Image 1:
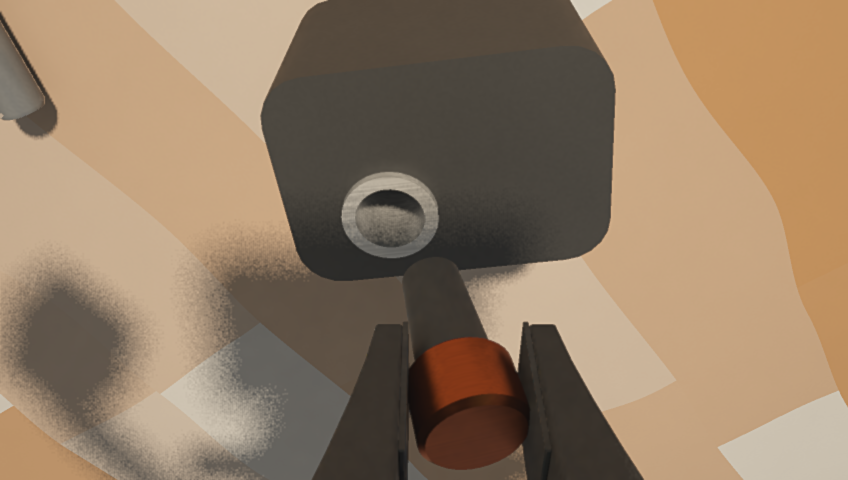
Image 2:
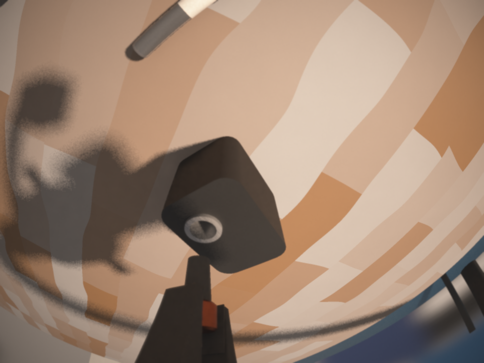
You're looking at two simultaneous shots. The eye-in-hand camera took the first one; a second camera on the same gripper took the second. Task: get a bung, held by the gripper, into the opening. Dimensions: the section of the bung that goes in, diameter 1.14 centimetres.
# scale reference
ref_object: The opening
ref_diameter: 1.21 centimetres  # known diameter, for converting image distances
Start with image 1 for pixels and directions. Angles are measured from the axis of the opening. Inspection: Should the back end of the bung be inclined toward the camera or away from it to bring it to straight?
The back end should be inclined 4° toward the camera.
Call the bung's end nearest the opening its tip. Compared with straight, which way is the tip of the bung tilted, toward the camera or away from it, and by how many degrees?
Toward the camera, 4°
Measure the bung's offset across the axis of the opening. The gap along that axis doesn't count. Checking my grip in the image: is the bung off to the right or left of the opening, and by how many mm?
Right, 7 mm
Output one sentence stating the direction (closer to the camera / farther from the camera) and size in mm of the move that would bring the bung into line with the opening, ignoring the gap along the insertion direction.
Move it 5 mm closer to the camera.
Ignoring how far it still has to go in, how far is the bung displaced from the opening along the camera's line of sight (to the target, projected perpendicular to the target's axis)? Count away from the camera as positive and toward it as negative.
+5 mm
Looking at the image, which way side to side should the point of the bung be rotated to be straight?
Right
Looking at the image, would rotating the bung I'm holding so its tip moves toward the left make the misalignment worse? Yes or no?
Yes
